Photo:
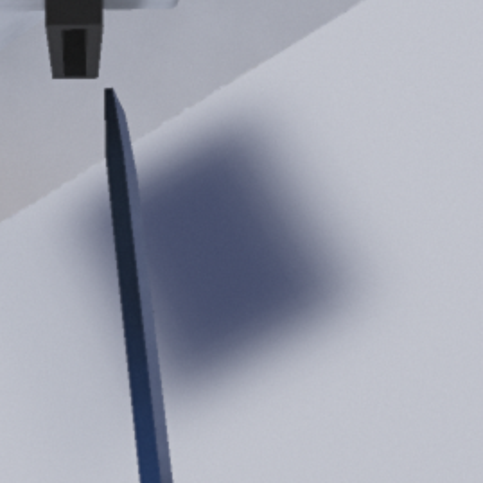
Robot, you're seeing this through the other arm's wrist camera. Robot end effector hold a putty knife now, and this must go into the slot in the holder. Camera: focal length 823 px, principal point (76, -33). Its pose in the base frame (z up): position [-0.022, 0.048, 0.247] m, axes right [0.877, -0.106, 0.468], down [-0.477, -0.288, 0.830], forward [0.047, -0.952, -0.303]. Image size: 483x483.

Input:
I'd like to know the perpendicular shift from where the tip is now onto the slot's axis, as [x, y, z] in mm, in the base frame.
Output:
[-3.7, 7.7, -2.3]
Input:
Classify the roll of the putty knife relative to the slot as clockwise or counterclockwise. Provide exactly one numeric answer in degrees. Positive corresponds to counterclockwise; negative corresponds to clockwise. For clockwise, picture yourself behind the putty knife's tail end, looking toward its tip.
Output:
7
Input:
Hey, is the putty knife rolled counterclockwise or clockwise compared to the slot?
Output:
counterclockwise
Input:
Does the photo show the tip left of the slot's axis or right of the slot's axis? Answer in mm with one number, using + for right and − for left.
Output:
4.9
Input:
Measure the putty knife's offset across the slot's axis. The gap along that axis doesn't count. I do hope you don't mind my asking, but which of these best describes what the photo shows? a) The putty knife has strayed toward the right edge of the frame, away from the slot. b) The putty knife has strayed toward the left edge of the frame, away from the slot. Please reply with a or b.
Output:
a
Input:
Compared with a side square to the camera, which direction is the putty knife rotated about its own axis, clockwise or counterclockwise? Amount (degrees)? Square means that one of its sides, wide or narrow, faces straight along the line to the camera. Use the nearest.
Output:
counterclockwise, 4°
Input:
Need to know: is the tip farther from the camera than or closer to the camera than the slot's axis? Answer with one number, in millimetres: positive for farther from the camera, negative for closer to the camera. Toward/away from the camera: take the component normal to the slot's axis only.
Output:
7.4
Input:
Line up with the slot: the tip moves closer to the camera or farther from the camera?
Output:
closer
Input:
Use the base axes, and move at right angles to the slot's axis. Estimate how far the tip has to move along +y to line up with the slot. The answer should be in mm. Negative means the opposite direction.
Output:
7.7
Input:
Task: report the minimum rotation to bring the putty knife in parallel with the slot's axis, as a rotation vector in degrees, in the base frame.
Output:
[0, -4, 0]
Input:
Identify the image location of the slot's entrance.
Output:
(74, 55)
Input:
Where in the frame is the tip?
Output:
(115, 102)
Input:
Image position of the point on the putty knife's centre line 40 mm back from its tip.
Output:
(155, 460)
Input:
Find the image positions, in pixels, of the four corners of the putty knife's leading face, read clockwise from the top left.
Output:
(103, 88), (112, 87), (125, 114), (118, 115)
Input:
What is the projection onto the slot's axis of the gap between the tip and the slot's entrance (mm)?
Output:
4.5 mm
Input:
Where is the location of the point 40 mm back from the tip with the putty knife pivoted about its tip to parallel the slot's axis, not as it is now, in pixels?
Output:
(127, 462)
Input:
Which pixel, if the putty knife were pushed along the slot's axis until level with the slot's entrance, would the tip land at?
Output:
(114, 68)
